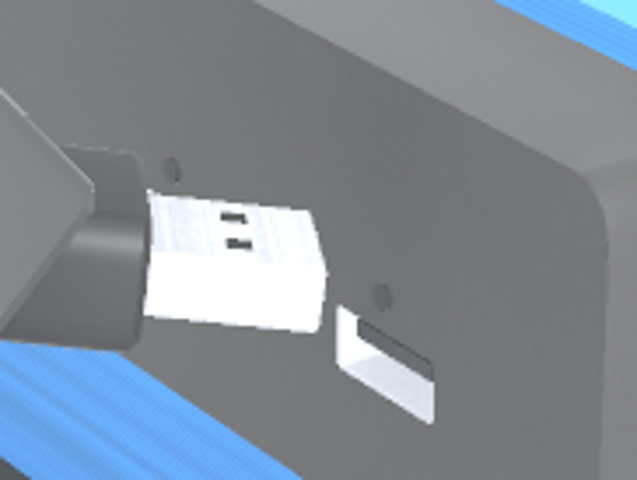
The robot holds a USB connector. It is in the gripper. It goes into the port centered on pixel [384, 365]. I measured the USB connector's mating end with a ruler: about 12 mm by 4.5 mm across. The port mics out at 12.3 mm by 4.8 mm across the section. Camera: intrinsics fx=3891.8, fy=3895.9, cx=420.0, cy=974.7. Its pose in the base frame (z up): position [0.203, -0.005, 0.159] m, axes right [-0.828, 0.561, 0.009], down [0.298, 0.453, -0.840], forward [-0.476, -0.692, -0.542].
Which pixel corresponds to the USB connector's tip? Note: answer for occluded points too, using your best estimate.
(315, 271)
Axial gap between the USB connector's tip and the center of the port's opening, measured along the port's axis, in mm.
8.5 mm
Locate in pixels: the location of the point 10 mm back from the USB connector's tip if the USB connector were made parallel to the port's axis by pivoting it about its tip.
(189, 303)
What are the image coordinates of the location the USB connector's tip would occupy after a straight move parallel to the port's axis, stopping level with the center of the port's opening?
(418, 245)
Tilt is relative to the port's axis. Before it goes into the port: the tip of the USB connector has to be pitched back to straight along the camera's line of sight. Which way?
Away from the lens
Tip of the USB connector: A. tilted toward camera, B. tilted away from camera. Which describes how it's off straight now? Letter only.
A
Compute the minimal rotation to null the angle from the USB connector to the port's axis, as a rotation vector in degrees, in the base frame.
[0, 9, 28]
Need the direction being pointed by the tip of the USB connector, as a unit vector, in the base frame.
[-0.87, 0.47, -0.14]
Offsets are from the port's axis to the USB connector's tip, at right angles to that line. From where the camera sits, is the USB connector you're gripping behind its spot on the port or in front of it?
In front
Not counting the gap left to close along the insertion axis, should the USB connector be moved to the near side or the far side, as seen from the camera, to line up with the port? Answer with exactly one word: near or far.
far
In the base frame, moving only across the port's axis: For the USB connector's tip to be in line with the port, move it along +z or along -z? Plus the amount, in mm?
10.4 mm -z
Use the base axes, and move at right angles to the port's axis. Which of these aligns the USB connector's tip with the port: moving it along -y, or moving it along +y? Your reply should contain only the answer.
-y
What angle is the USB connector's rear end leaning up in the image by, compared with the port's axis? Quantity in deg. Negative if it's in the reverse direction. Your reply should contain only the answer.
20
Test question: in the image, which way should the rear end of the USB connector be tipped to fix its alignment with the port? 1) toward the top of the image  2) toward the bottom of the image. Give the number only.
2
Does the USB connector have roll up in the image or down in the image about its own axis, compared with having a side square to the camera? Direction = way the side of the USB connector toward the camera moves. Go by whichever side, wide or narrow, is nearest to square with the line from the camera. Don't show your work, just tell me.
Down
